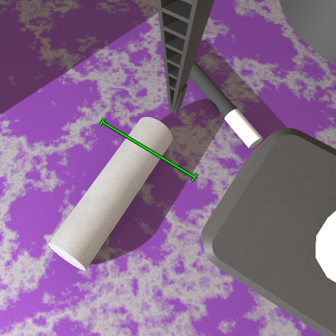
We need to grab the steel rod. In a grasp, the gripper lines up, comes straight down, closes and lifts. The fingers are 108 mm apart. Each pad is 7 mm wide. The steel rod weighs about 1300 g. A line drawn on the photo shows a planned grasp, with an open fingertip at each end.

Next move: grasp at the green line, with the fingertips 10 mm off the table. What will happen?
It swings in the fingers, since they grip too far from its center of mass.
